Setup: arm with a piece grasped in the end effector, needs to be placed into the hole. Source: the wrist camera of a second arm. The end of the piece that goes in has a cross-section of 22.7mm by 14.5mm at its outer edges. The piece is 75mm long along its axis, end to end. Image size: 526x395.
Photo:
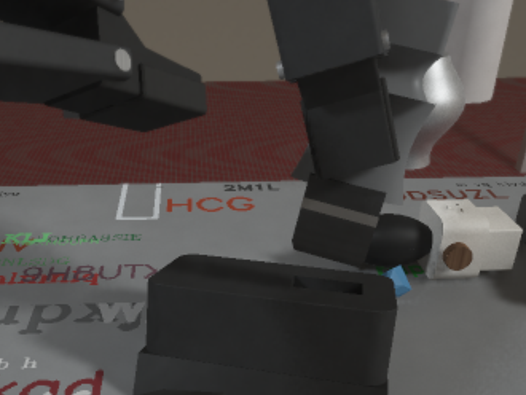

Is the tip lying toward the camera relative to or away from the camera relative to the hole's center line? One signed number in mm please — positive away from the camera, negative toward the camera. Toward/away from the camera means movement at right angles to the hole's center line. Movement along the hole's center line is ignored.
-9.6
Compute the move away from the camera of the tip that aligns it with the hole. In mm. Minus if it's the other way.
9.6
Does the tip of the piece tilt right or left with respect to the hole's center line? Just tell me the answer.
Left
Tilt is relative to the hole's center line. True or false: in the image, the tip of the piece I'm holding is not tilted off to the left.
False
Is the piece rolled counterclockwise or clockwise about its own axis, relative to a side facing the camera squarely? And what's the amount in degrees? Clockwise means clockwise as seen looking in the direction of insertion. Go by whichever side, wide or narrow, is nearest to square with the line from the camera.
0 deg
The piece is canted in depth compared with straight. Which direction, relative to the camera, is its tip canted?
Away from the camera
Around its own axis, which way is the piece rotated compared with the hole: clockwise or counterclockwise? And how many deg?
0 deg
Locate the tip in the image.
(327, 253)
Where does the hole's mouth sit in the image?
(326, 284)
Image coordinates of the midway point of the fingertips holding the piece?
(358, 165)
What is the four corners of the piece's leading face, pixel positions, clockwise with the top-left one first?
(298, 240), (358, 257), (357, 267), (293, 249)
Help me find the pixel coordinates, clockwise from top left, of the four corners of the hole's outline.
(294, 275), (362, 283), (362, 295), (289, 286)
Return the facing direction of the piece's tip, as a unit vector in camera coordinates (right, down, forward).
[-0.22, 0.91, 0.36]
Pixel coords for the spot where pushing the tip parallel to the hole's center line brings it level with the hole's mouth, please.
(322, 291)
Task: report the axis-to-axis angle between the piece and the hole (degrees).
10 deg
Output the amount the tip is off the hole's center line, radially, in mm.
9.6 mm
